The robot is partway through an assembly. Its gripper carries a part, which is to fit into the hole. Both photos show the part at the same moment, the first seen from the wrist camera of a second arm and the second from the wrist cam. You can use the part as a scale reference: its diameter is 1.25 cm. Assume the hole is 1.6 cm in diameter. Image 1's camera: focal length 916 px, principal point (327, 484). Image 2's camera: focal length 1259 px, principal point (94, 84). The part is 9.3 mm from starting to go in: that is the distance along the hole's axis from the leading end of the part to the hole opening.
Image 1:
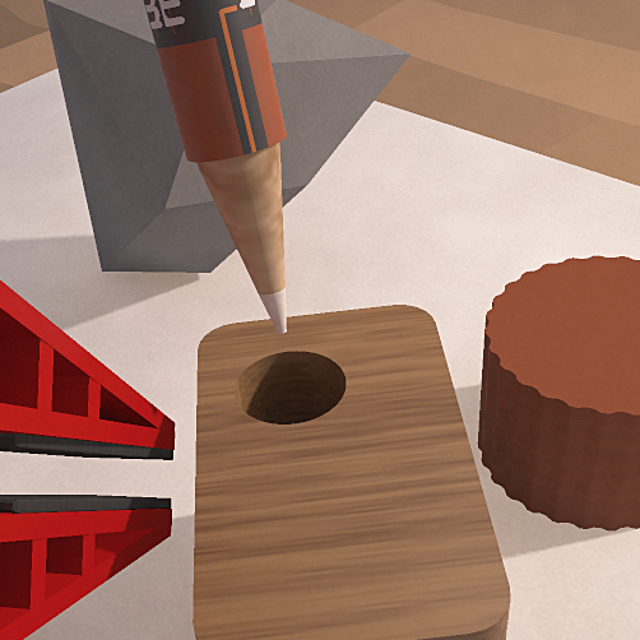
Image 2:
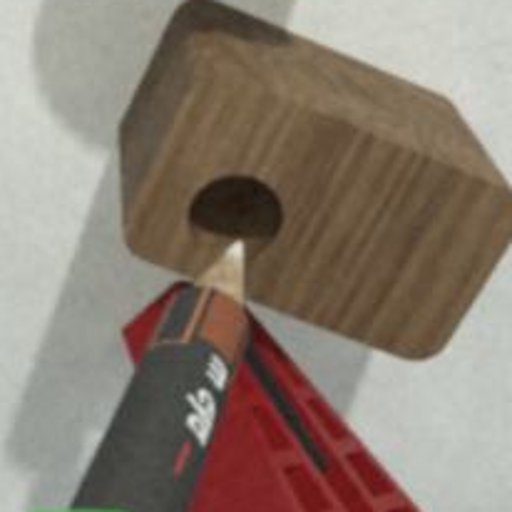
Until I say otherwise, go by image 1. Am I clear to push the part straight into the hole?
Not yet. Tilt the part's rear end 6° to the right and 16° nearer to the camera, pivoting on its leading end. Then push it straight in.
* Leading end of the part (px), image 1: (282, 332)
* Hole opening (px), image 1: (290, 386)
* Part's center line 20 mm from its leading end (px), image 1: (245, 183)
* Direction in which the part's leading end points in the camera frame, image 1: [0.20, 0.84, 0.50]
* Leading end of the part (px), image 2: (238, 245)
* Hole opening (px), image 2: (234, 218)
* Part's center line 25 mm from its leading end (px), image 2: (205, 326)
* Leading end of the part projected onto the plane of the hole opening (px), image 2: (232, 218)
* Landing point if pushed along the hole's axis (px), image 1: (289, 384)
